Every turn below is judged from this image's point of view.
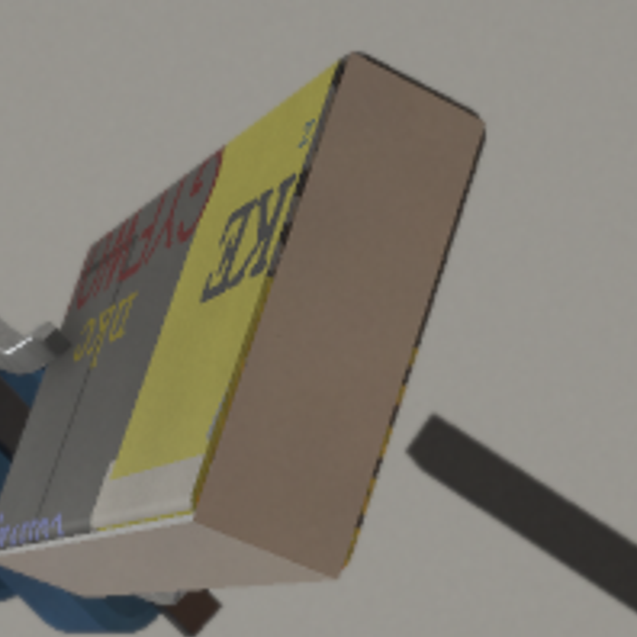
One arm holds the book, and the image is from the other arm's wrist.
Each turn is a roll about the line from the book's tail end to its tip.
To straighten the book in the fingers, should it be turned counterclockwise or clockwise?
clockwise
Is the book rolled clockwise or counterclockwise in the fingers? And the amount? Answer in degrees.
counterclockwise, 23.9°
